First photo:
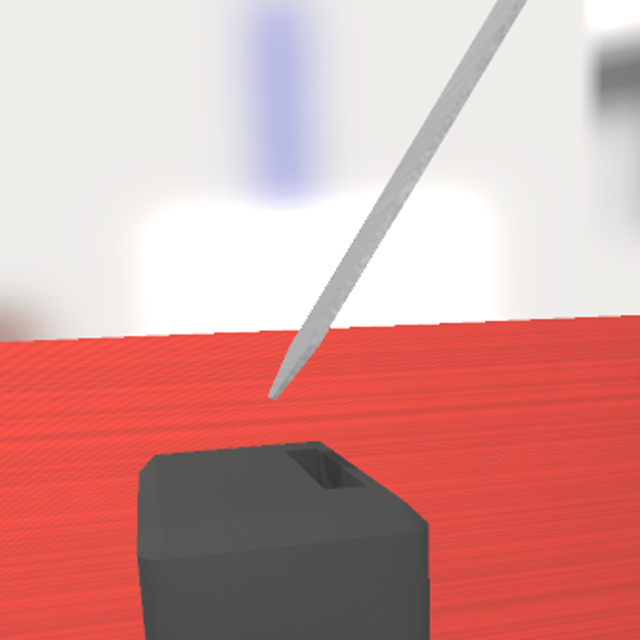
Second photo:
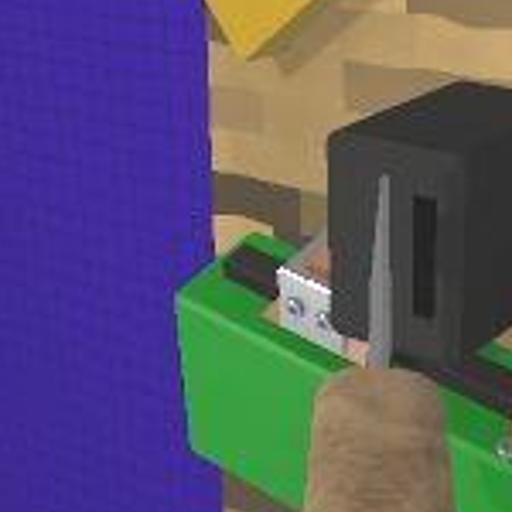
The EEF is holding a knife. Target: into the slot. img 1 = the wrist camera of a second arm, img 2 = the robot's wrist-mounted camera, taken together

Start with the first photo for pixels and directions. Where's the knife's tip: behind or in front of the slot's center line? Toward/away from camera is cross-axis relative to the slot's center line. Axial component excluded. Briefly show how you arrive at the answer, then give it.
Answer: The first photo: tip at (271, 398), slot at (320, 466)
The second photo: tip at (379, 215), slot at (424, 259)
Let g be the gap along the axis, d the offset away from the first photo's camera, and s the offset to the right in the first photo
s ≈ -5.8 mm
In the first photo it looks 9.3 mm out along the axis: 0.97 g + 0.22 d + 0.01 s = 9.3
In the second photo it looks 2.8 mm out along the axis: 0.63 g - 0.59 d - 0.51 s = 2.8
Solving: g = 7.7 mm, d = 8.5 mm
=> behind
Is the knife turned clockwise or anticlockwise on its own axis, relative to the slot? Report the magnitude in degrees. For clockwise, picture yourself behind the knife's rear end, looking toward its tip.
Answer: clockwise, 5°
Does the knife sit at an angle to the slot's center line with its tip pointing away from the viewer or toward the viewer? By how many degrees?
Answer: toward, 9°
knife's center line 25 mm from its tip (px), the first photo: (370, 233)
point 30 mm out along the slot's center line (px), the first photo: (310, 209)
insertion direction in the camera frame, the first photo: [0.05, 0.98, 0.21]
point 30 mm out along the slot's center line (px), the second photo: (316, 321)
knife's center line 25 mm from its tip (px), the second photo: (379, 273)
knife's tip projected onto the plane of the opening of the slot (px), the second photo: (405, 201)
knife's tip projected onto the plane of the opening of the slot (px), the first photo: (274, 454)
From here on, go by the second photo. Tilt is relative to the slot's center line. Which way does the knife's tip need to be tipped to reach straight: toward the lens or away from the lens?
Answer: Toward the lens, by 30°.
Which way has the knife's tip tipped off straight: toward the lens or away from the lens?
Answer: Away from the lens, by 30°.
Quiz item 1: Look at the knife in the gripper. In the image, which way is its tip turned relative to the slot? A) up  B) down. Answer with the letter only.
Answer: A
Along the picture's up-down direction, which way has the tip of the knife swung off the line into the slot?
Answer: Upward
